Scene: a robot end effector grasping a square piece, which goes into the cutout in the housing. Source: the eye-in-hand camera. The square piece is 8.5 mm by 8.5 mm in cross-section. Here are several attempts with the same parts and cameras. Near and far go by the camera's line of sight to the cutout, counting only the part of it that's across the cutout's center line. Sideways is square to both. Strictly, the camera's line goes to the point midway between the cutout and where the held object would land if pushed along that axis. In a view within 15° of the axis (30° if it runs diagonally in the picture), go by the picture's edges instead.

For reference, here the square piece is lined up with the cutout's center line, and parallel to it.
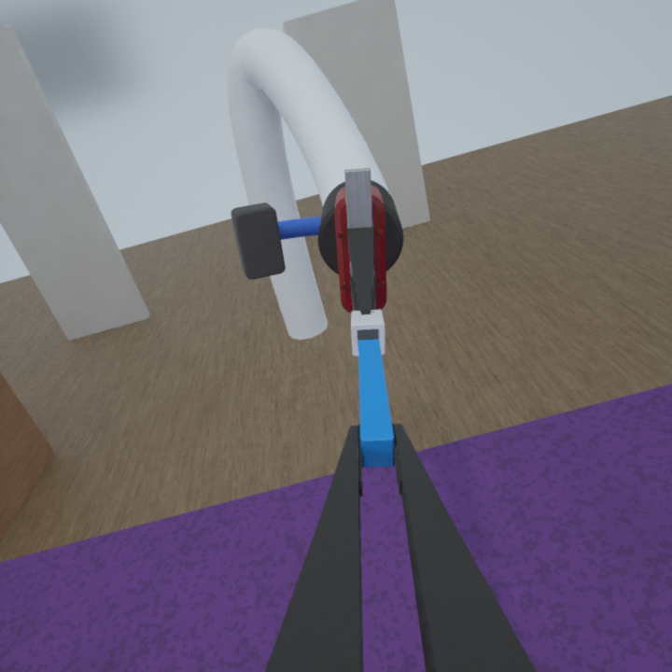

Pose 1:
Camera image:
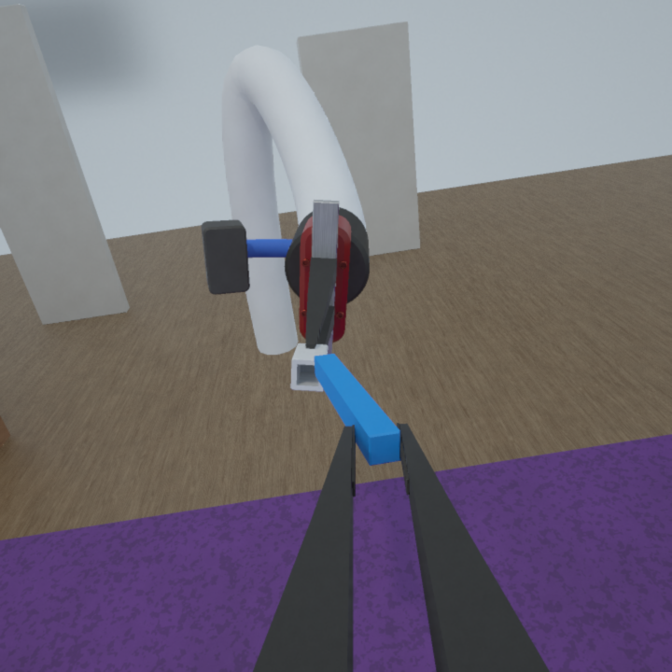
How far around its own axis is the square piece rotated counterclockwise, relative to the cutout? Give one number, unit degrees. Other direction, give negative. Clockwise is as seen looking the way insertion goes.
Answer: 7
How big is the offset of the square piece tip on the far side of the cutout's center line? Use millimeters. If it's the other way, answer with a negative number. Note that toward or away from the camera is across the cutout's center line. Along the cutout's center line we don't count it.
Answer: -9.4
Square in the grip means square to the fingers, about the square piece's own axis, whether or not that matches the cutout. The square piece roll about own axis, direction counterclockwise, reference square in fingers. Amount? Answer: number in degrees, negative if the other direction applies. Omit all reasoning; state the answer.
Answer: 0
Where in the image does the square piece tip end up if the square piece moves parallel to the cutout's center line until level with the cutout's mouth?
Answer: (325, 358)

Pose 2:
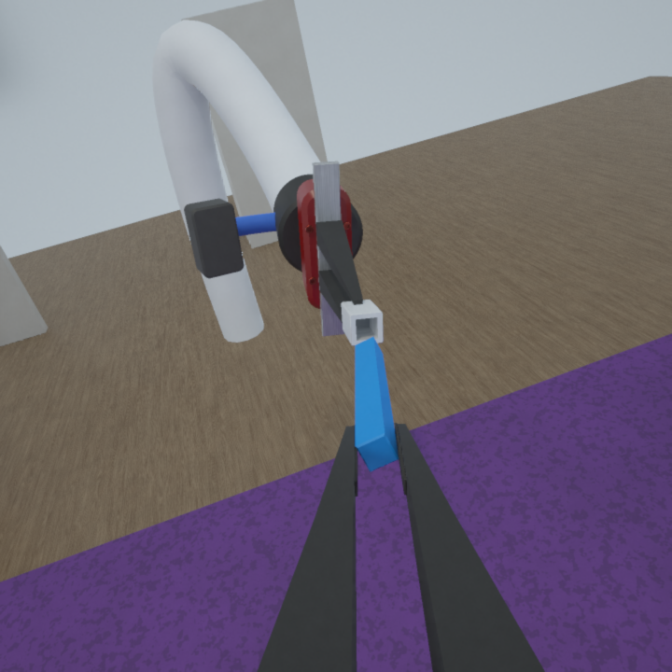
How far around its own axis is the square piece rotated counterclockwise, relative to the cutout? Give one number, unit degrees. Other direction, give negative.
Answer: 24
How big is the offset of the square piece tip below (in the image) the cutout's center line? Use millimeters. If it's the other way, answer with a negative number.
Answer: 4.4
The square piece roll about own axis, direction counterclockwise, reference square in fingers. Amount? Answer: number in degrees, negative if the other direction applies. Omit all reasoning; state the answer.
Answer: 24
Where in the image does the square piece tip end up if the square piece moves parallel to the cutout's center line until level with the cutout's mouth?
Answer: (361, 338)

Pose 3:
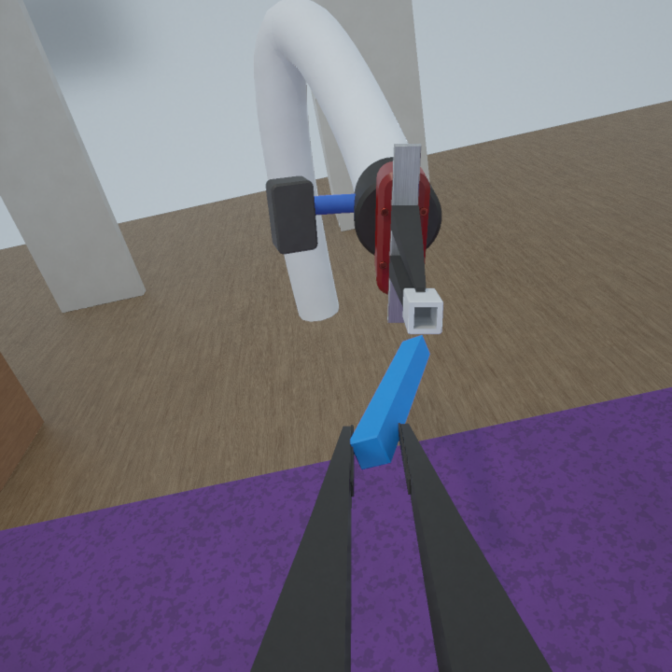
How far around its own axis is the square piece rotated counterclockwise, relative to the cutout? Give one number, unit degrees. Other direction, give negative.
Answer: 24
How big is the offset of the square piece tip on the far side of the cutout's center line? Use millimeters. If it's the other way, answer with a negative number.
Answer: 6.0
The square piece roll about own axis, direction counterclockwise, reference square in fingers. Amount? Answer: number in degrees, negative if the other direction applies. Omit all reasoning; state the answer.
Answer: 21
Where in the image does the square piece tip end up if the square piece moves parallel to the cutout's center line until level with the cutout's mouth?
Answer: (413, 337)

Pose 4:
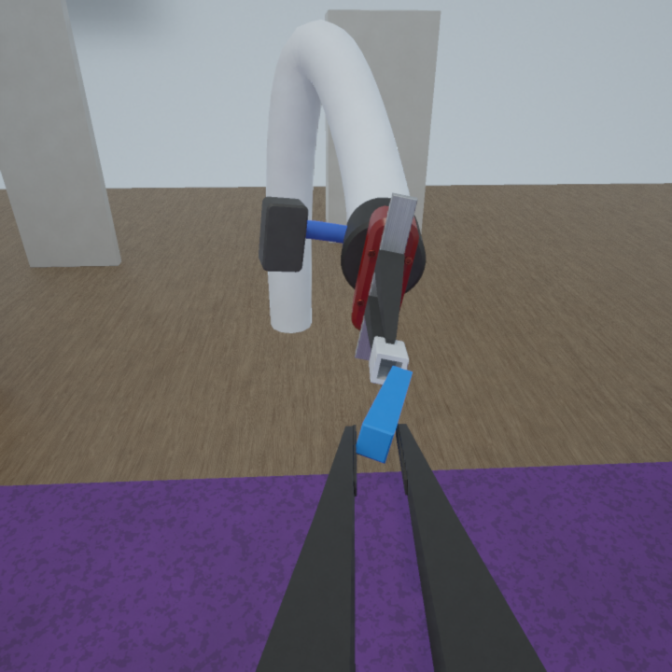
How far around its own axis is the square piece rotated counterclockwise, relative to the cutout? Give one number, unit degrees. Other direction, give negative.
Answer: -4
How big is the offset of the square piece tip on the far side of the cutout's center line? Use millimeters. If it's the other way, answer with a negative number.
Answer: -0.9
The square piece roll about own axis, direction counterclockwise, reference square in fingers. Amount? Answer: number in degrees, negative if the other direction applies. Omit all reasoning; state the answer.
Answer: -19
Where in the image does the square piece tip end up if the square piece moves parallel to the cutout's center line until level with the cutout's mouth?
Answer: (397, 367)

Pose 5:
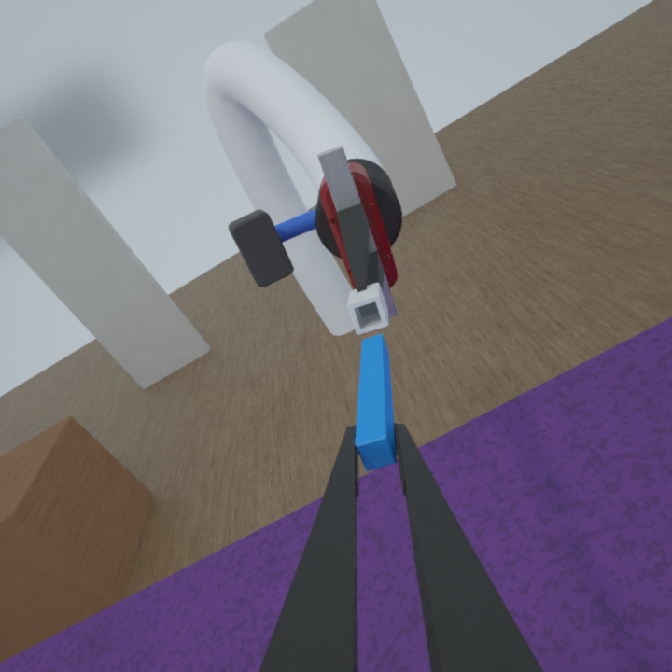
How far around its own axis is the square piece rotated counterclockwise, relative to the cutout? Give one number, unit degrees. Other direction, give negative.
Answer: 2
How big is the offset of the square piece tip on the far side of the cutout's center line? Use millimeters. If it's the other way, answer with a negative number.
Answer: 9.9
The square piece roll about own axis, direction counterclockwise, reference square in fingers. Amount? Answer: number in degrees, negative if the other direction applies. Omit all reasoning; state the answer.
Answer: 17
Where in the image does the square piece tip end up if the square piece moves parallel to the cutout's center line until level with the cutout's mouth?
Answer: (375, 337)

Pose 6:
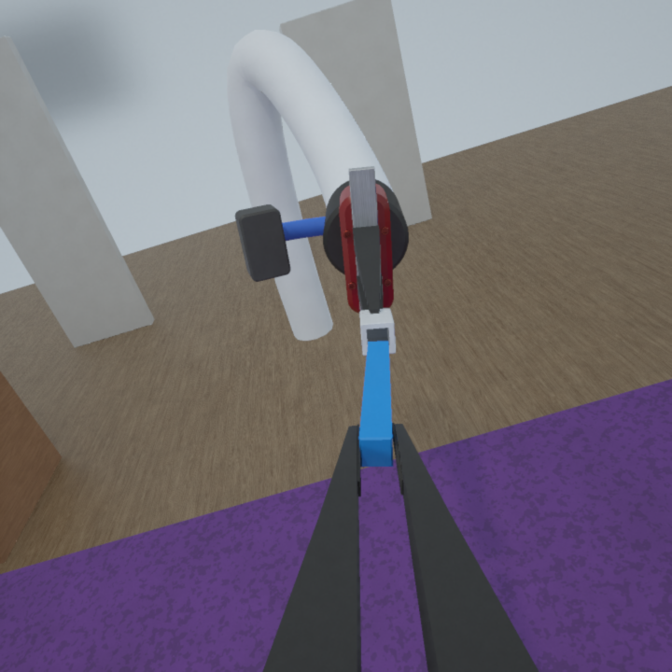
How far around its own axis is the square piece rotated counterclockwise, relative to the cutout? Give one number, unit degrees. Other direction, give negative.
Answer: -2
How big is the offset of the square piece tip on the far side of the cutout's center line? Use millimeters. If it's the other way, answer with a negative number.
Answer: 1.4
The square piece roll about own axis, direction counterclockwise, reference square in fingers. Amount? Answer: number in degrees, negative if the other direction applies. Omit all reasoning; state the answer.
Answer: 0
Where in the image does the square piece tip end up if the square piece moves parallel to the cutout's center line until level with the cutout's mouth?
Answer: (377, 342)

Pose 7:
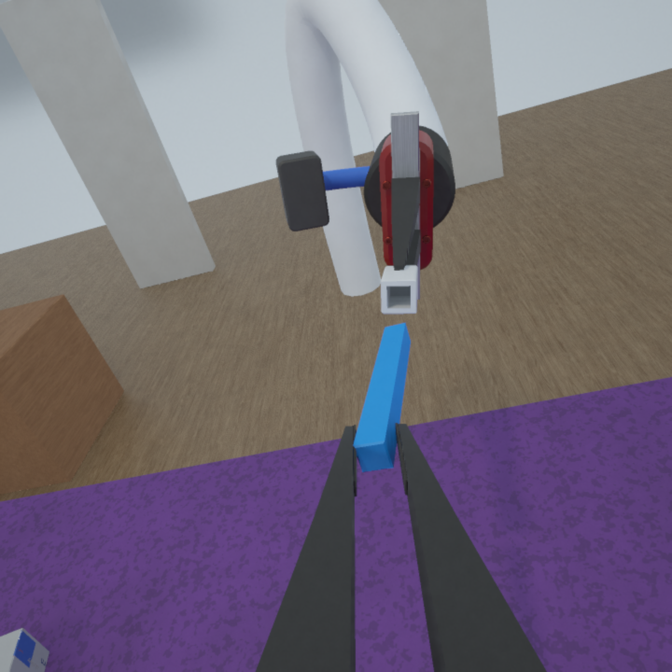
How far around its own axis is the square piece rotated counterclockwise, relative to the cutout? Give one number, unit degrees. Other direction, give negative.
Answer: 14
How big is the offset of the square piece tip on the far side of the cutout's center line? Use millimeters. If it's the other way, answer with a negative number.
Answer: 12.8
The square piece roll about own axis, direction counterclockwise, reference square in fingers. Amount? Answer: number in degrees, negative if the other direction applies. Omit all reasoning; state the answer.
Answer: 14
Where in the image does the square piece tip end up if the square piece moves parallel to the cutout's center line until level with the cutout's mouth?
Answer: (398, 327)
